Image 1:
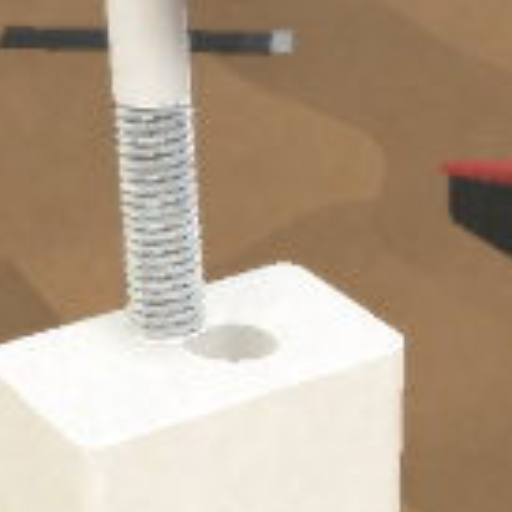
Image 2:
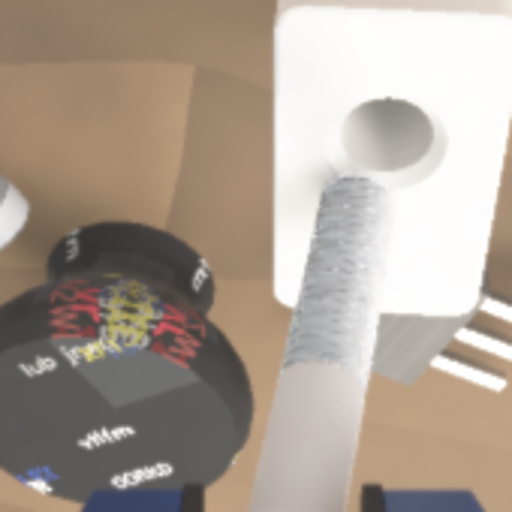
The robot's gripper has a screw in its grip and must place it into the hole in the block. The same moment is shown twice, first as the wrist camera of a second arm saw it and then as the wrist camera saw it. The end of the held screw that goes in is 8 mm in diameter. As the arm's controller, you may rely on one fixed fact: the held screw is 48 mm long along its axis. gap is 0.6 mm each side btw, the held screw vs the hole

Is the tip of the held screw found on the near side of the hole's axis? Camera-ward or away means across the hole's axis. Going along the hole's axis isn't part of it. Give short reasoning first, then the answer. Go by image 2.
Image 2: tip at [359, 200], hole at [386, 144]
Image 1: tip at [168, 329], hole at [233, 332]
Let g be the gap along the axis, d the offset away from image 2's camera, and s the offset to the right in image 2
s ≈ -2.5 mm
In image 2 it looks 5.6 mm out along the axis: 0.63 g + 0.78 d + 0.01 s = 5.6
In image 1 it looks 0.3 mm out along the axis: 0.88 g - 0.27 d - 0.39 s = 0.3
Solving: g = 1.2 mm, d = 6.3 mm
Answer: No

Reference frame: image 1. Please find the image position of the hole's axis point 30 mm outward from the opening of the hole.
[233, 61]

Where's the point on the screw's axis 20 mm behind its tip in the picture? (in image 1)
[155, 144]

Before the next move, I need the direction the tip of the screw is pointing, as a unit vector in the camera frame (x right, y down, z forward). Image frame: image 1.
[0.06, 0.97, 0.25]

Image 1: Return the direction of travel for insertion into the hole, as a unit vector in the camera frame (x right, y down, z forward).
[0.00, 0.94, 0.34]

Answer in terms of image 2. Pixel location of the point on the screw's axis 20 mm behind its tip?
[329, 346]

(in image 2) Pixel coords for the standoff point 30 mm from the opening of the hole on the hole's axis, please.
[381, 378]

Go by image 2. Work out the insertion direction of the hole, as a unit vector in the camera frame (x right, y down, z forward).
[0.07, -0.75, 0.66]

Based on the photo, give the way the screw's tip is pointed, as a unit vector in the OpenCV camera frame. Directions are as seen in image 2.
[0.17, -0.74, 0.65]

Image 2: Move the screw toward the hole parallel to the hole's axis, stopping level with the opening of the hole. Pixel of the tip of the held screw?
[359, 193]

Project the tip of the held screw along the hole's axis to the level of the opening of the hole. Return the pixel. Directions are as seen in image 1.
[168, 340]
